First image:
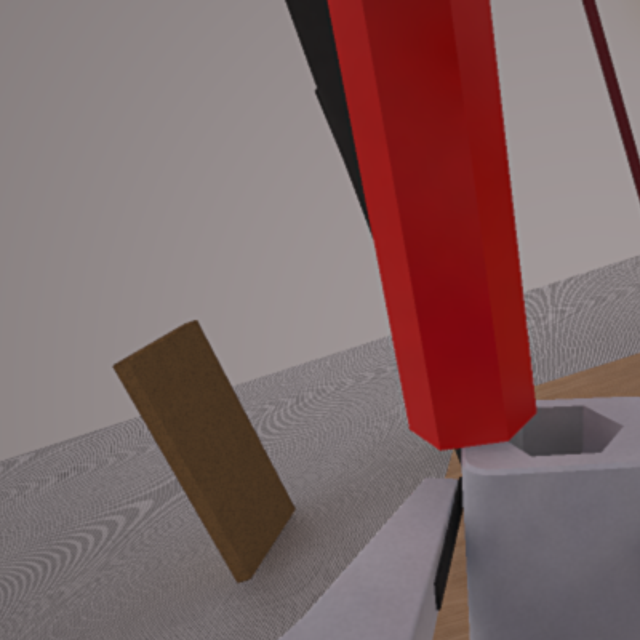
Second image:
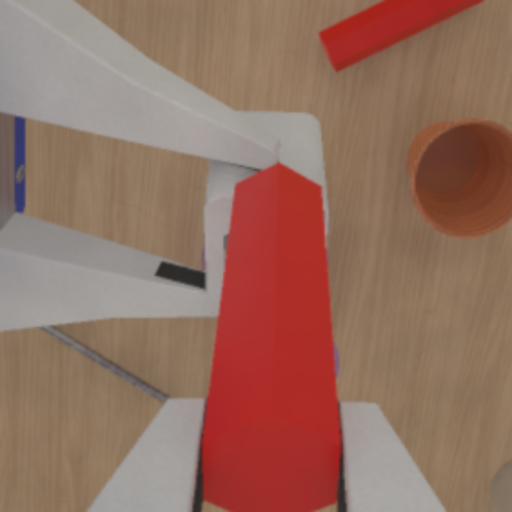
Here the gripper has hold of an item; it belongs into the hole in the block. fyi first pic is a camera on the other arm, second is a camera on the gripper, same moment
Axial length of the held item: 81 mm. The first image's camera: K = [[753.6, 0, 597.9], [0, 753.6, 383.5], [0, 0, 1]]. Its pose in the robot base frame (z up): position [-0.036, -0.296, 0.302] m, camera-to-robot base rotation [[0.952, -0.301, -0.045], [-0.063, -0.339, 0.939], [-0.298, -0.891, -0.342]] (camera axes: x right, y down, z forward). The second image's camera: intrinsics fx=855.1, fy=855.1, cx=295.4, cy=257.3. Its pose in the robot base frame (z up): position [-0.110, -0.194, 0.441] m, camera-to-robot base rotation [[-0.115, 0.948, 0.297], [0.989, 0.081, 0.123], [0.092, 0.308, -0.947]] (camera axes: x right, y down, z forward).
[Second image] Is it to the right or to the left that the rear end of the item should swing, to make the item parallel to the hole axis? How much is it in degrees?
right, 1 degree
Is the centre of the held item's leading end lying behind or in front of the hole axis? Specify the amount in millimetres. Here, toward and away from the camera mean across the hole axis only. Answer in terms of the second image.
in front, 14.4 mm
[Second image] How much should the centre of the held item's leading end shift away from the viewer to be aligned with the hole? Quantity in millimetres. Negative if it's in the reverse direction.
14.4
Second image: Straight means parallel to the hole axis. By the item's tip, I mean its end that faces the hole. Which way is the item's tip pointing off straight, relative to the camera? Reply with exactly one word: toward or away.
away
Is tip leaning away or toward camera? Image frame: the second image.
away
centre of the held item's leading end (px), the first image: (473, 420)
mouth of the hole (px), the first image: (559, 429)
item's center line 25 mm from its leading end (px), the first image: (452, 279)
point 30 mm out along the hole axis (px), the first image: (560, 256)
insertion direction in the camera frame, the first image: [-0.02, 0.93, 0.37]
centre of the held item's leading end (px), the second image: (277, 207)
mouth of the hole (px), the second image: (266, 256)
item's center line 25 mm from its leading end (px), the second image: (276, 265)
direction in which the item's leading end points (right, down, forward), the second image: [-0.01, -0.51, 0.86]
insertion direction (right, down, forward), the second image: [-0.02, -0.59, 0.81]
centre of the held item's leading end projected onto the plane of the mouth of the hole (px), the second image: (277, 204)
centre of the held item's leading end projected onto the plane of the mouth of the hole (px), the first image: (474, 427)
